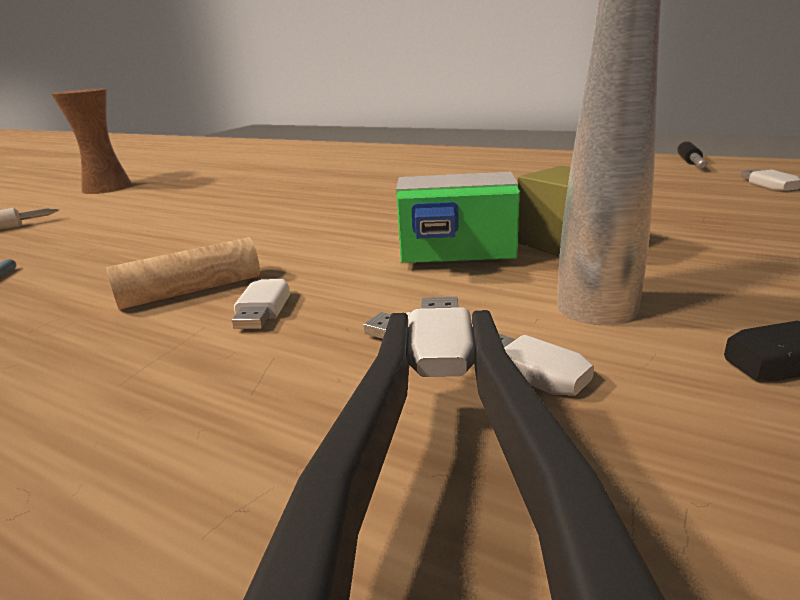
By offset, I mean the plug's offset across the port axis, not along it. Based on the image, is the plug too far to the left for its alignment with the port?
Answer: No
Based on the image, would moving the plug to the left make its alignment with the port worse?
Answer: No
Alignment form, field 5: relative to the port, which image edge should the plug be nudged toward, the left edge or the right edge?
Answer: Left edge
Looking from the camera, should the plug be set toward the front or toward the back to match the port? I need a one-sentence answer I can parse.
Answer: It should be set toward the front.
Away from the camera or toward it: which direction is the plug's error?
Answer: Away from the camera.
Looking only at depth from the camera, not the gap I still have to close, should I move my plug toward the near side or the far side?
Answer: Toward the near side.
